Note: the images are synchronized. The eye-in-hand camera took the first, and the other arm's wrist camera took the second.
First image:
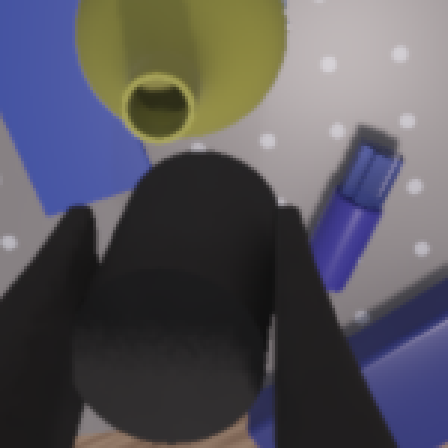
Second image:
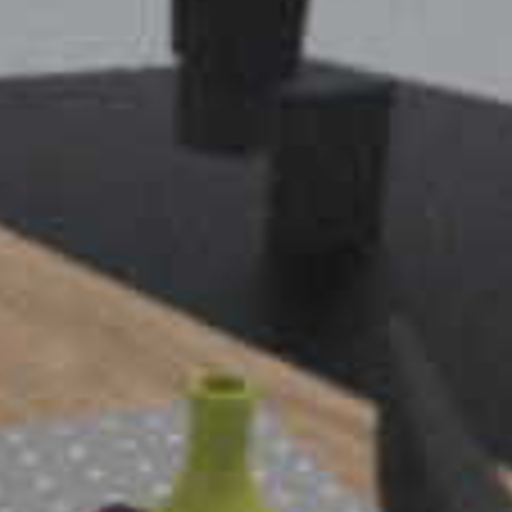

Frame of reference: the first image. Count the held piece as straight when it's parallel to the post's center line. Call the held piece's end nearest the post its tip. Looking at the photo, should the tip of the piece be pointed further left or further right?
It should be pointed further left.
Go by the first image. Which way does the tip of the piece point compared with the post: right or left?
Right
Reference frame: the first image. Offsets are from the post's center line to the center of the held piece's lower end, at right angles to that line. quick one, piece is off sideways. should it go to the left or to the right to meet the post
to the left
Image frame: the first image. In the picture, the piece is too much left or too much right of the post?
Too much right
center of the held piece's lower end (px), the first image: (204, 223)
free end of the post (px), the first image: (158, 109)
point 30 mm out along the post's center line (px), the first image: (133, 190)
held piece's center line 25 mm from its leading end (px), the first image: (170, 343)
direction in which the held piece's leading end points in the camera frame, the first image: [0.06, -0.34, 0.94]
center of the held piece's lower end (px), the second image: (224, 142)
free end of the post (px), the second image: (223, 384)
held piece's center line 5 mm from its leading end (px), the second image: (226, 112)
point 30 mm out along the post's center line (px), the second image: (235, 210)
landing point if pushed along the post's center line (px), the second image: (210, 364)
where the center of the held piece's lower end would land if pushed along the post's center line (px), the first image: (219, 109)
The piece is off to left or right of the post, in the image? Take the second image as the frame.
Left
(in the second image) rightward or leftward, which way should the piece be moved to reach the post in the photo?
rightward
